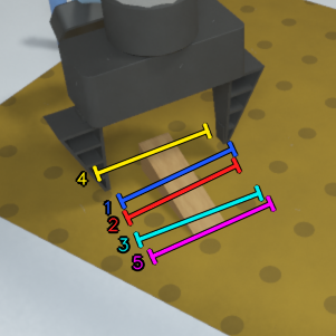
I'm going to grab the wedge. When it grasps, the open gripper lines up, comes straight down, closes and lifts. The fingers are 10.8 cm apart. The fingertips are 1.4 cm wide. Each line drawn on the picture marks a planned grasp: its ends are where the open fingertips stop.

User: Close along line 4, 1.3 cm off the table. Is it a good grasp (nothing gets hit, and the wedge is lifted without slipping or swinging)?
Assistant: Yes
